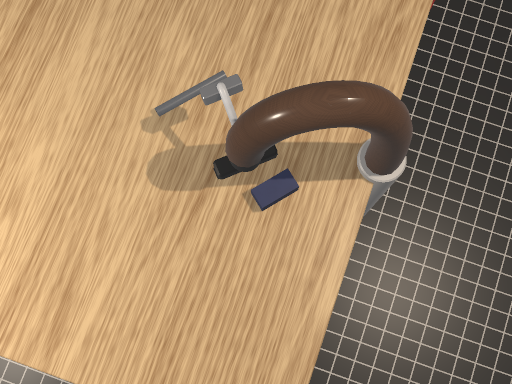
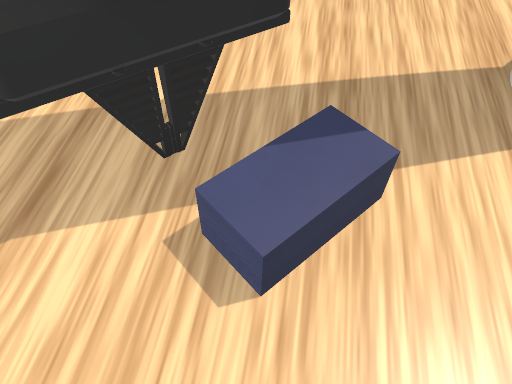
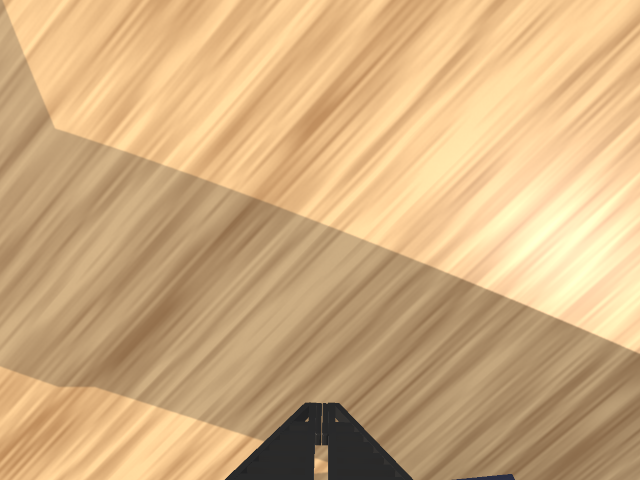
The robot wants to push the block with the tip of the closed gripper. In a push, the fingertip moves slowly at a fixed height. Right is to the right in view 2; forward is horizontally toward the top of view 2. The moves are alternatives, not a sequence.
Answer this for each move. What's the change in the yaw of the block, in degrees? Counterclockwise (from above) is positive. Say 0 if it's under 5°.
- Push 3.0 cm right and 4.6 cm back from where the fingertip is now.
20
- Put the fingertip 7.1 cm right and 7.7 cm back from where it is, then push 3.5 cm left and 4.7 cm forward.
-35
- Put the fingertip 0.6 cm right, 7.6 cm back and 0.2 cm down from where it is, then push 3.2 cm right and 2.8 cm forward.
0
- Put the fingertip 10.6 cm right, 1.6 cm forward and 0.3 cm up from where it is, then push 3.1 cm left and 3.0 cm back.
0
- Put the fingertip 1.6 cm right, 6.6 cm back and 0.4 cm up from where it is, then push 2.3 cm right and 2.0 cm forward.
0
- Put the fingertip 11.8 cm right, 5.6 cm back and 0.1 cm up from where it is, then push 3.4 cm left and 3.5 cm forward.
13
